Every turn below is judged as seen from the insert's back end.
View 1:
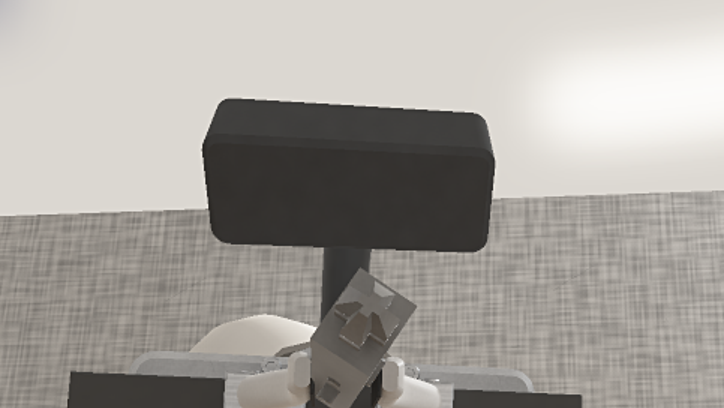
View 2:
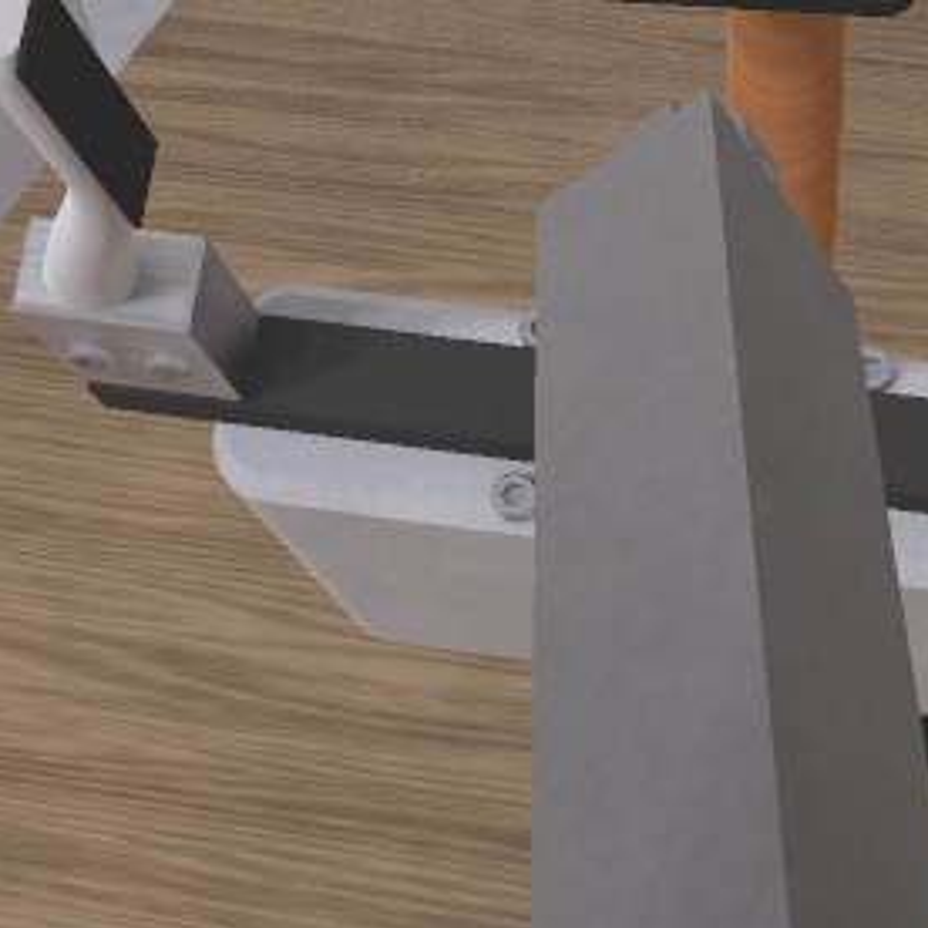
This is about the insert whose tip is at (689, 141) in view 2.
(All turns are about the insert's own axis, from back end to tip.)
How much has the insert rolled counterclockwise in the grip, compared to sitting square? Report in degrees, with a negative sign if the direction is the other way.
31
